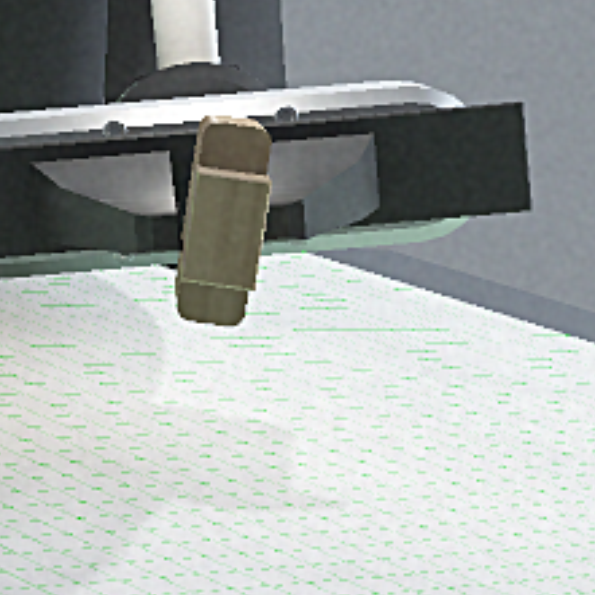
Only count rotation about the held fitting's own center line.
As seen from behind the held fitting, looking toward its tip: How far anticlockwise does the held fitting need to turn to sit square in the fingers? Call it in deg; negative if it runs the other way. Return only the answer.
-13
